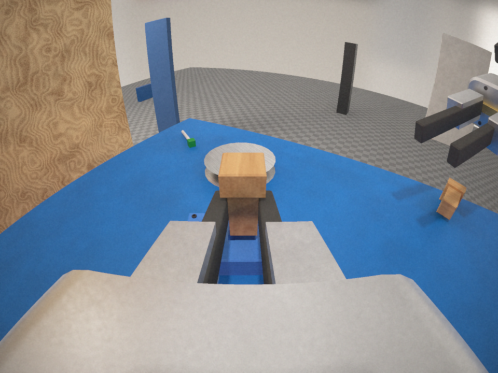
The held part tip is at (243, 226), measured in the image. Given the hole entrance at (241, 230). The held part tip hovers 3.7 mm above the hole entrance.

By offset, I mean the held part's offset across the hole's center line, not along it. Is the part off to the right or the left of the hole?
It's off to the right.

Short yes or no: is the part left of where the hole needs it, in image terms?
No

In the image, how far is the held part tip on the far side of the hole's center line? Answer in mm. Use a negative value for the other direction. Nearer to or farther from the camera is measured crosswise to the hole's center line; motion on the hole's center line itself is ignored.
0
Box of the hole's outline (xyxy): [228, 220, 255, 240]
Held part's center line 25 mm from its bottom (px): (243, 201)
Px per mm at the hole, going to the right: 1.3
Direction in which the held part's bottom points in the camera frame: [0.00, 0.80, 0.59]
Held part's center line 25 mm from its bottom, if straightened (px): (243, 201)
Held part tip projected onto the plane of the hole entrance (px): (243, 230)
